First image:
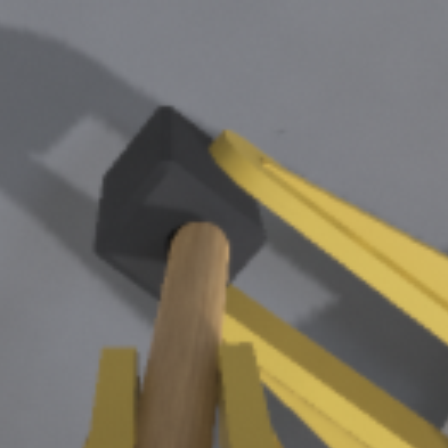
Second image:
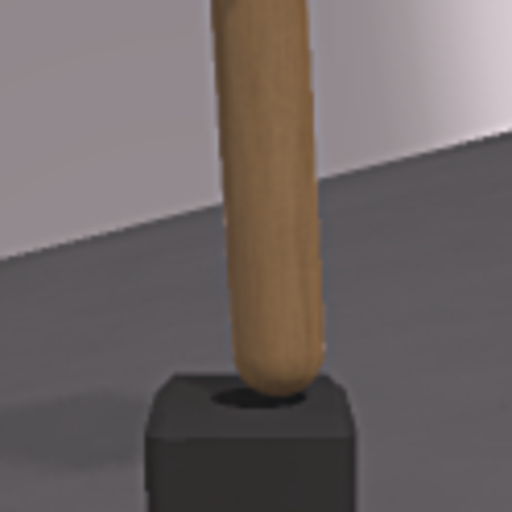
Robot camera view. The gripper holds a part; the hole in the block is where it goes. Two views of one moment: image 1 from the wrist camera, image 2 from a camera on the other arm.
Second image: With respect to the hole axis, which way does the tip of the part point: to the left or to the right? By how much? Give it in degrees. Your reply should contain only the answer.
right, 3°
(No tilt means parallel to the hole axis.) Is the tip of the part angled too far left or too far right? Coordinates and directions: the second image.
Too far right
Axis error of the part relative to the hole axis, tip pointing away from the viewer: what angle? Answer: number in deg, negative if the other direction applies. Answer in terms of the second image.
-3
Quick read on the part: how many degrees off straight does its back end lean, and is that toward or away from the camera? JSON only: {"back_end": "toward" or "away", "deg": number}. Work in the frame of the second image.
{"back_end": "away", "deg": 3}
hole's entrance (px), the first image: (193, 250)
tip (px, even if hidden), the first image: (201, 240)
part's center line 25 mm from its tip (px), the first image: (192, 305)
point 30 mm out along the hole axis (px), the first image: (199, 331)
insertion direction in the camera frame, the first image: [0.00, -0.38, 0.92]
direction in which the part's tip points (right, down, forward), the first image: [0.08, -0.39, 0.92]
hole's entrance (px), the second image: (259, 397)
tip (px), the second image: (281, 395)
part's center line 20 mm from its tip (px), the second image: (268, 173)
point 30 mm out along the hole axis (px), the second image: (258, 58)
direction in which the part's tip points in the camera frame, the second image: [0.07, 0.97, 0.24]
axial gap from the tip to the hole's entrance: 0 mm
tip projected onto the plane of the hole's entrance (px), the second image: (281, 397)
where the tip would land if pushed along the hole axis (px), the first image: (201, 240)
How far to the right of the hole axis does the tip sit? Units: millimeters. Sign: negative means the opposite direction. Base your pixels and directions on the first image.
1
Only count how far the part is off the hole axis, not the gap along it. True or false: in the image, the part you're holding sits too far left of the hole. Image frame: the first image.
False
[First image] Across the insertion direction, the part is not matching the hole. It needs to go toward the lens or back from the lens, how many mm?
Back from the lens, 2 mm.
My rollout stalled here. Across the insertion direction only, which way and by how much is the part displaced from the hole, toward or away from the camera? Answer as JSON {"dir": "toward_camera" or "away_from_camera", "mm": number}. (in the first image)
{"dir": "toward_camera", "mm": 2}
